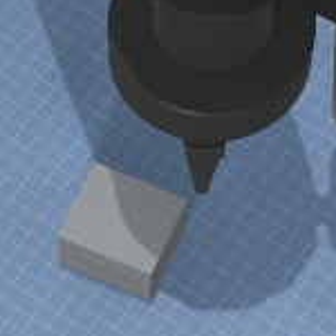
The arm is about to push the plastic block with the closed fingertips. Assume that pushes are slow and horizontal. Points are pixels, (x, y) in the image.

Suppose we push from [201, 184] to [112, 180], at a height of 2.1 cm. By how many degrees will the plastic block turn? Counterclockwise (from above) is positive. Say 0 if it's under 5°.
13
